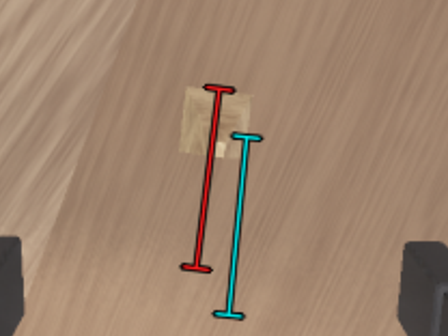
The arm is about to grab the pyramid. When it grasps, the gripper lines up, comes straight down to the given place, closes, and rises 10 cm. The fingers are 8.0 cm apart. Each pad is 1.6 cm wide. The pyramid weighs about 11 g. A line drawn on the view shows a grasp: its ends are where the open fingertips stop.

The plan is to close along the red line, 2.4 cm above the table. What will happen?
It's held firmly, and lifts cleanly.
